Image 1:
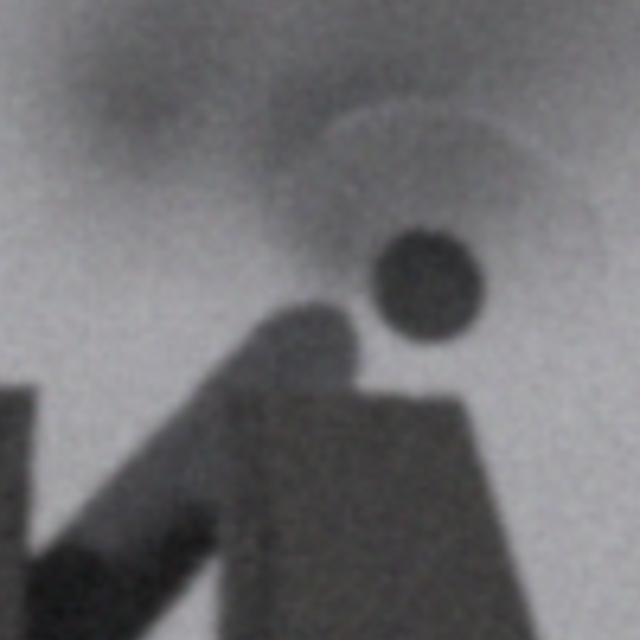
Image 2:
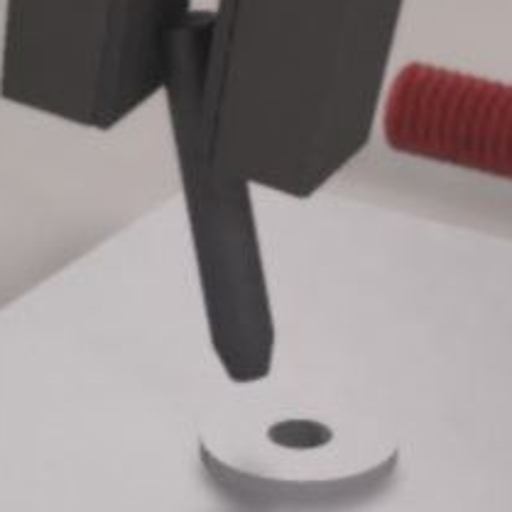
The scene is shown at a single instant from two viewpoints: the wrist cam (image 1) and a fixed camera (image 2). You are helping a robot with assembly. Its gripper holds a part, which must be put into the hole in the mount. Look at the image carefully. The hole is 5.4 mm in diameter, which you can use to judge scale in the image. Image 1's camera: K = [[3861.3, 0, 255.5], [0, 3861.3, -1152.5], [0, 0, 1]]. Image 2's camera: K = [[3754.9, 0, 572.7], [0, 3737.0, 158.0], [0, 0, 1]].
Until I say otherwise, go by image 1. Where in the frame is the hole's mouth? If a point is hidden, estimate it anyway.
(427, 287)
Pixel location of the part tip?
(325, 338)
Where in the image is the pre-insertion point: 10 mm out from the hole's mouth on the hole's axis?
(411, 368)
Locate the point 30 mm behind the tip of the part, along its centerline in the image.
(80, 607)
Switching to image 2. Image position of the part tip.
(249, 374)
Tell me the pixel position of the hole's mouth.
(299, 434)
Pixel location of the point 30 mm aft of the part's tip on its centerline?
(186, 25)
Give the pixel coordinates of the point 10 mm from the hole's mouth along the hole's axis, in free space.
(303, 324)
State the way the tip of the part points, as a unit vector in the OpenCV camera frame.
[0.14, 0.94, 0.32]
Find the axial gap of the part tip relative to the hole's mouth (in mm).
5 mm
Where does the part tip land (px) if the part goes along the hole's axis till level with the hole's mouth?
(248, 428)
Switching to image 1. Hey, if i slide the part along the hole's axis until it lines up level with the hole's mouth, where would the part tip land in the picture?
(336, 299)
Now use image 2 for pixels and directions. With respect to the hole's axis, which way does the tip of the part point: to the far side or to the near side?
Near side
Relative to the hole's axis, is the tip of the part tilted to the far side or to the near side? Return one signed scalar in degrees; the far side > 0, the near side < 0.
-5
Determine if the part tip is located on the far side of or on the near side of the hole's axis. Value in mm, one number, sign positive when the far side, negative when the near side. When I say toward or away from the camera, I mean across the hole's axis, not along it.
1
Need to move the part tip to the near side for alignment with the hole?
Yes
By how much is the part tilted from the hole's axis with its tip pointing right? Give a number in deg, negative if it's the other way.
11
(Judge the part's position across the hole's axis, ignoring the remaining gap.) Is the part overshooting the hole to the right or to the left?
left
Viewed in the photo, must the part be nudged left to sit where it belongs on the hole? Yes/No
No
